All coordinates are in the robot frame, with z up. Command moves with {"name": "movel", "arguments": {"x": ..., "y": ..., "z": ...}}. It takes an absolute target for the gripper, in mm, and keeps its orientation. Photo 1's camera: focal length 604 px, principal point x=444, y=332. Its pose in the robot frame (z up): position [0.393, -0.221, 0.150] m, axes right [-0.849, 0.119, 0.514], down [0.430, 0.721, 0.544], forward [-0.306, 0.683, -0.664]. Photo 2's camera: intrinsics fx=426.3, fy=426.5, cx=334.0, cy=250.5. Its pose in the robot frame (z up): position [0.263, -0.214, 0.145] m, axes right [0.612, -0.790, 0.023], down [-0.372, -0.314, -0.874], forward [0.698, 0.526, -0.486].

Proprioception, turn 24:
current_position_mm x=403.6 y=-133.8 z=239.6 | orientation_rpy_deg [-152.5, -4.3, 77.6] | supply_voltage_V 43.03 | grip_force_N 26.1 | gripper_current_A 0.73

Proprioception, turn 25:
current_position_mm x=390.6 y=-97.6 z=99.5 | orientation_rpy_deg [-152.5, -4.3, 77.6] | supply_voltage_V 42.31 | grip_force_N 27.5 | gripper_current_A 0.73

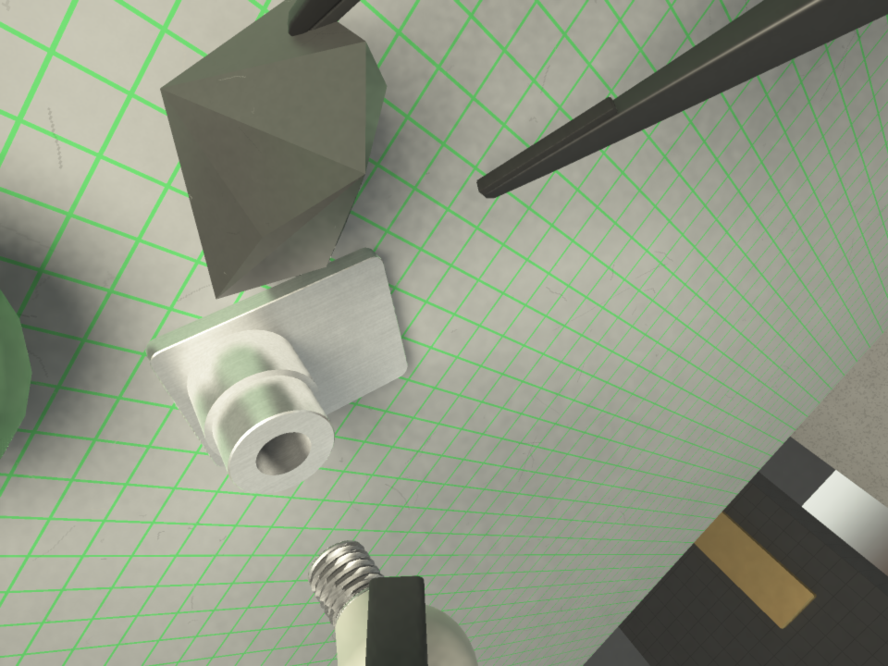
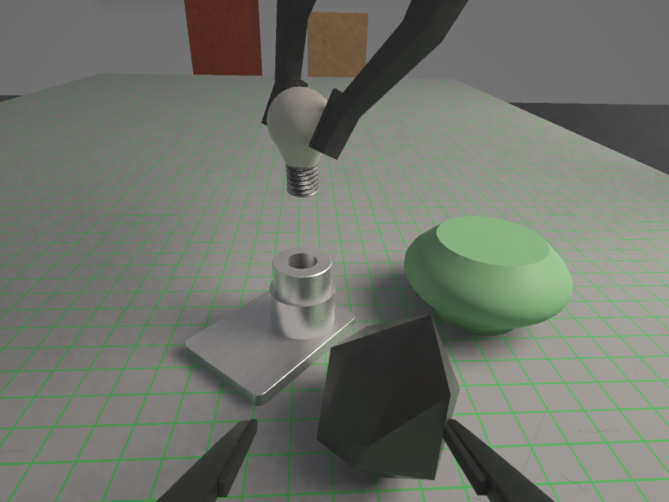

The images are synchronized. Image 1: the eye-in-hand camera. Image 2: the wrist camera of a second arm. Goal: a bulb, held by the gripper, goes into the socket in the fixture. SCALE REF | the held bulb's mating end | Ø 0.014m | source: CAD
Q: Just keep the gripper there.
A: {"name": "movel", "arguments": {"x": 390.6, "y": -97.6, "z": 99.5}}
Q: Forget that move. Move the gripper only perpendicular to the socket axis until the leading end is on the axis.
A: {"name": "movel", "arguments": {"x": 389.9, "y": -97.3, "z": 99.5}}
